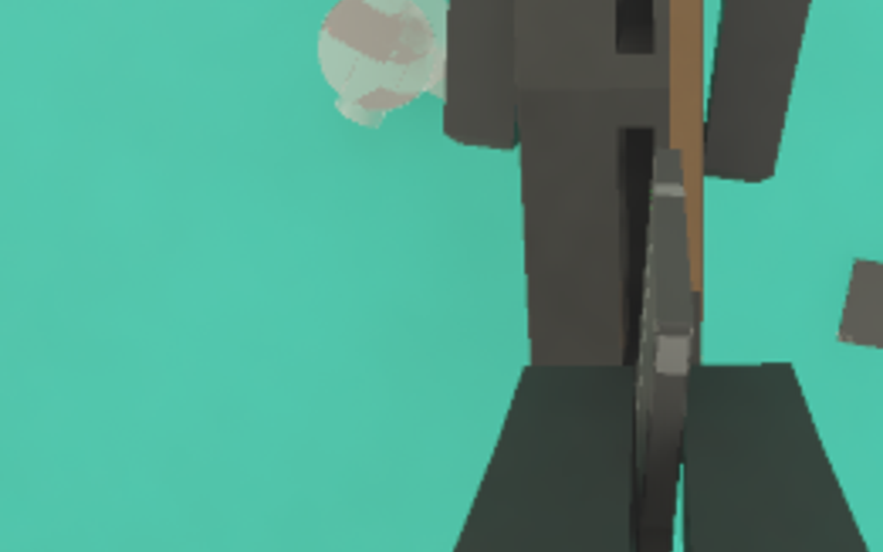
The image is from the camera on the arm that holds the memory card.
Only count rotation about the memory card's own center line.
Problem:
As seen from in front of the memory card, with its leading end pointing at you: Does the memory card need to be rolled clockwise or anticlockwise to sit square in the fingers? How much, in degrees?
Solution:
clockwise, 5°
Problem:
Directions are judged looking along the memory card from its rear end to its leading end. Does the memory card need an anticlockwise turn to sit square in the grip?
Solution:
yes
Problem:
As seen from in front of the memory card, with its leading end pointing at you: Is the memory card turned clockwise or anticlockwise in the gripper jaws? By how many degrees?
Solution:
anticlockwise, 5°
